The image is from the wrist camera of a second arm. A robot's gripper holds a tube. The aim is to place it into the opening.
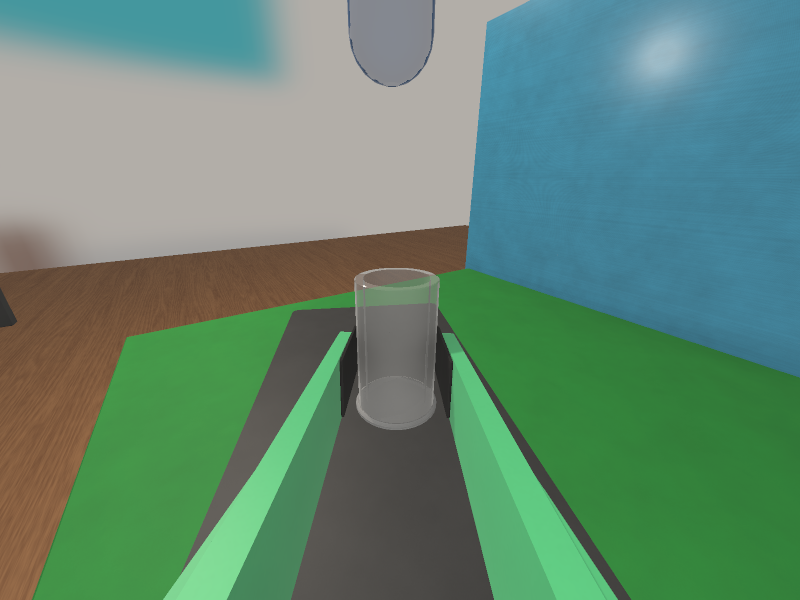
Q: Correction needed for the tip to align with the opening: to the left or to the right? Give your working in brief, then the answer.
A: Tip at [391, 84], opening at [397, 277]
Gap along the axis ≈ 66.9 mm
Pushed straight in, it lands at [391, 279]
Its miss has a component of 5.4 px to the left
Scale that way ≈ 2.45 px/mm
Offset = 5.4 / 2.45 = 2.2 mm
=> right
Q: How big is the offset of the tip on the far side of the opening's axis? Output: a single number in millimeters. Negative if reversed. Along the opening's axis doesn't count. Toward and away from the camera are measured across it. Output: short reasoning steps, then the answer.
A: Tip at [391, 84], opening at [397, 277]
Gap along the axis ≈ 66.9 mm
Pushed straight in, it lands at [391, 279]
Its miss has a component of 1.9 px nearer to the camera
Scale that way ≈ 0.65 px/mm
Offset = 1.9 / 0.65 = 2.9 mm
=> -2.9
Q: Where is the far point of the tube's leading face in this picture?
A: [391, 87]
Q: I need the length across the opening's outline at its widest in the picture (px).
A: 68
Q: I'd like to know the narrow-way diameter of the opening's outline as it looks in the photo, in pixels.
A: 18
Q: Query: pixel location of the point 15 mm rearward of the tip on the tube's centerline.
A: [391, 28]
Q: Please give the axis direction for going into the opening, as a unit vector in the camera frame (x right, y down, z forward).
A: [-0.01, 0.94, 0.33]
